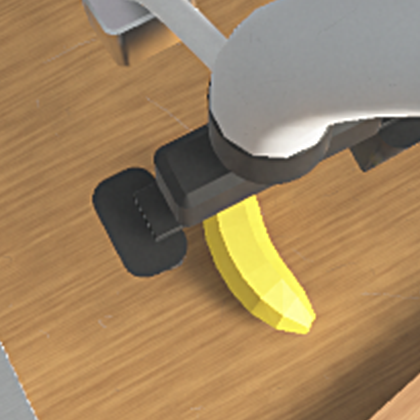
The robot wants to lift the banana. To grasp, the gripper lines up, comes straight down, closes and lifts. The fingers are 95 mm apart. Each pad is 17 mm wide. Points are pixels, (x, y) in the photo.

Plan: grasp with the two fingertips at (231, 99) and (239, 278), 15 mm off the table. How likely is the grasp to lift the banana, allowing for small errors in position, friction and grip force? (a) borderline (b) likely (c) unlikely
c
